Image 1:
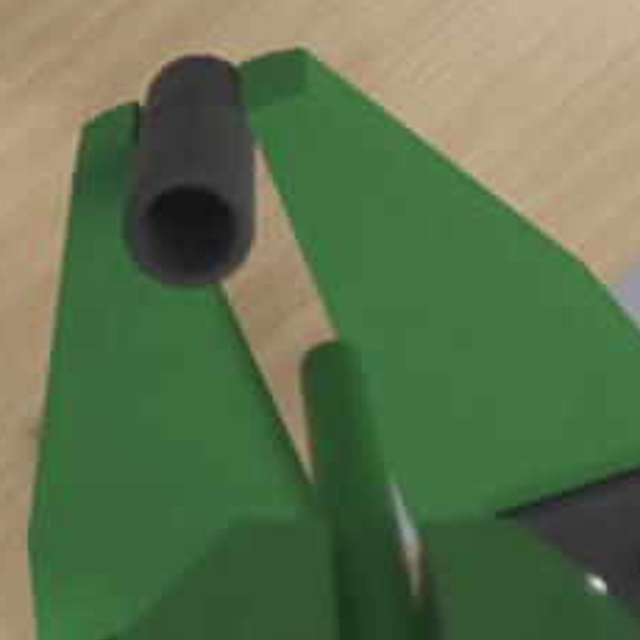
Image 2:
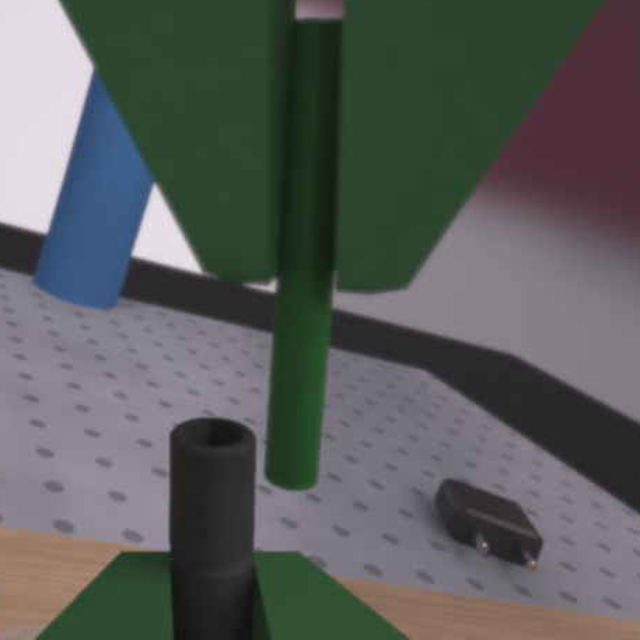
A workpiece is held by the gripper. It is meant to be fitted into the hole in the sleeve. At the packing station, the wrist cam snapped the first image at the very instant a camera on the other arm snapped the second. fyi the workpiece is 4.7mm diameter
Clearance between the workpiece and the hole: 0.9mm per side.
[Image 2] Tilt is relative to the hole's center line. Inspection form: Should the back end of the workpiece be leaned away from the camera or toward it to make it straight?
The back end should be leaned 4° away from the camera.
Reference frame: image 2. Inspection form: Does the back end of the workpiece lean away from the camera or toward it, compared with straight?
The back end leans 4° toward the camera.
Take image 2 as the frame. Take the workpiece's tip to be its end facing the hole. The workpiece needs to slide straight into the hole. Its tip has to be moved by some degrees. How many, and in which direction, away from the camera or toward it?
4 degrees, toward the camera.
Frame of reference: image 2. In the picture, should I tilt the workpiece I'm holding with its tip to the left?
No
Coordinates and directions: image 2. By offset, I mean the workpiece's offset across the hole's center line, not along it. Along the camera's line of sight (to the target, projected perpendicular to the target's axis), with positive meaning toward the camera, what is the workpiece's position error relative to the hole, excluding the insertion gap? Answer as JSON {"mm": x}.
{"mm": 11}
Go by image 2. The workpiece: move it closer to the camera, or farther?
Farther
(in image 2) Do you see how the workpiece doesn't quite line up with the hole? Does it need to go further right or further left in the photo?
It needs to go further left.
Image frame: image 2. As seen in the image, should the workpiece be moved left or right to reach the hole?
Left
